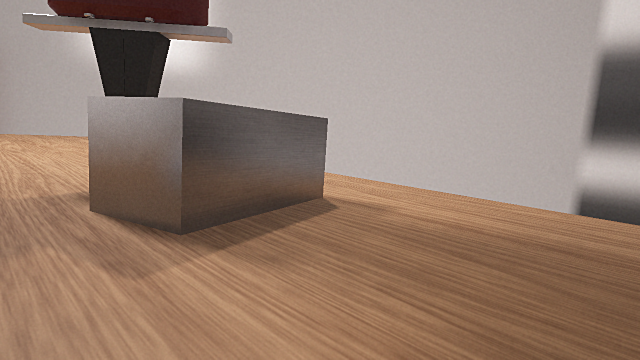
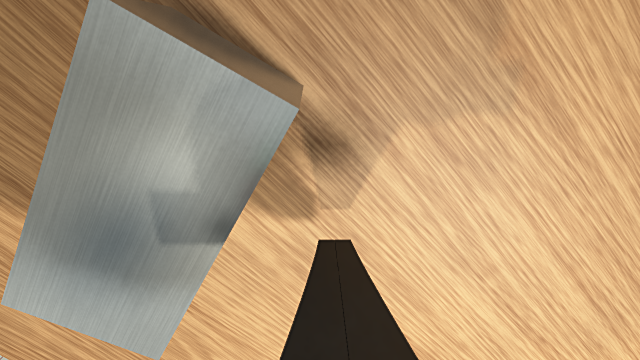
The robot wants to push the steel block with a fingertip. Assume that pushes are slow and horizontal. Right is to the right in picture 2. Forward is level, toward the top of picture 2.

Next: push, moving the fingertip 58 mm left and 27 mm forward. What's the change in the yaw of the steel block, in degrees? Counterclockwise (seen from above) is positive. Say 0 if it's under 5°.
0
